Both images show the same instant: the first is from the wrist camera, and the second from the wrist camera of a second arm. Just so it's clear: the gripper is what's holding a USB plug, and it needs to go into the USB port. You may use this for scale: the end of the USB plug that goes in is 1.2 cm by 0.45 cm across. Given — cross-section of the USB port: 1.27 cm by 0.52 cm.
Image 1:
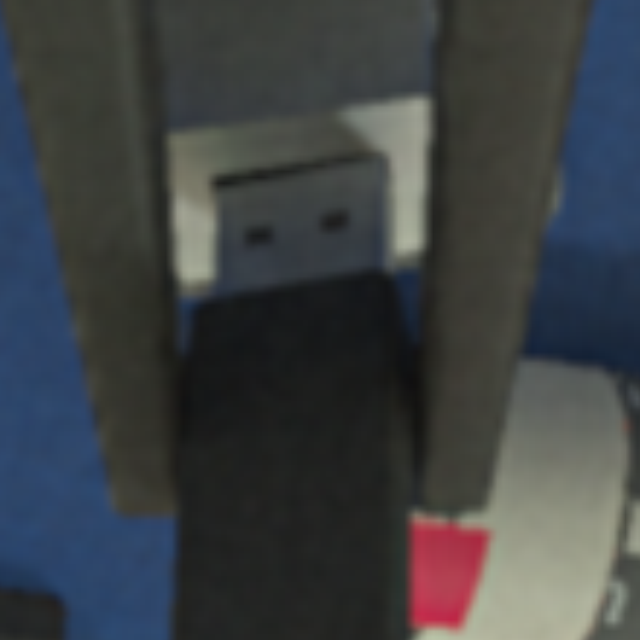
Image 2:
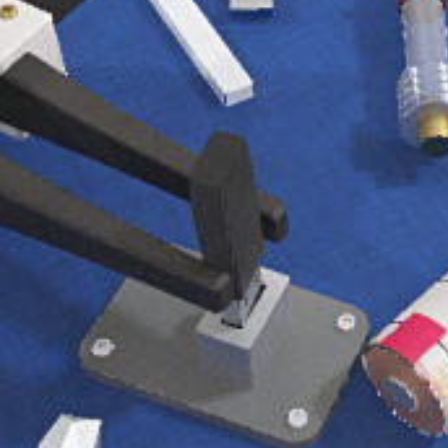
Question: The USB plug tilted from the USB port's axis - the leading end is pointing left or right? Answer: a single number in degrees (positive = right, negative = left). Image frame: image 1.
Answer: +3.2
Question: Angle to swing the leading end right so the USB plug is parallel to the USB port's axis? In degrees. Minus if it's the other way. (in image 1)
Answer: -3.2
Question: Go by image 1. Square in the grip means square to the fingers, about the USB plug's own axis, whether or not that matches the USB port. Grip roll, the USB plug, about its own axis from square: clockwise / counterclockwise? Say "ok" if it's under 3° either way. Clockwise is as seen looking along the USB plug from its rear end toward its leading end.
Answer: counterclockwise
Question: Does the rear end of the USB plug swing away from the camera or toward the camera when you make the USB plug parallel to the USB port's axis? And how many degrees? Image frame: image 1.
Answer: away, 1.0°
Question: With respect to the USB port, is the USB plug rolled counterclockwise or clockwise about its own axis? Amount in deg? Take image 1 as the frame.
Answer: counterclockwise, 5.9°
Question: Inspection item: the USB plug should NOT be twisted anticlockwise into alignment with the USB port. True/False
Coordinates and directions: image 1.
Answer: True
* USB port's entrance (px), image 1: (303, 193)
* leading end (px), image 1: (306, 196)
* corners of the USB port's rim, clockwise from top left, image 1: (207, 176), (388, 150), (396, 210), (221, 234)
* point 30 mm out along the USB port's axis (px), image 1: (318, 528)
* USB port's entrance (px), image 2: (243, 303)
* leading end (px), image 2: (243, 301)
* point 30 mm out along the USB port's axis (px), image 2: (236, 220)
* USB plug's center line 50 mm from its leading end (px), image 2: (217, 161)
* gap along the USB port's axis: 0.5 mm
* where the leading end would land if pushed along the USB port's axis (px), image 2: (243, 302)
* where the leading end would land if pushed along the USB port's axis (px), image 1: (305, 191)
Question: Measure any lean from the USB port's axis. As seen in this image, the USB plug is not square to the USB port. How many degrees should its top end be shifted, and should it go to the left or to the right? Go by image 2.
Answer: 2.7 degrees, to the right
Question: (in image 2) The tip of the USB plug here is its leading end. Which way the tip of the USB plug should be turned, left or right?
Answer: It should be turned to the left.
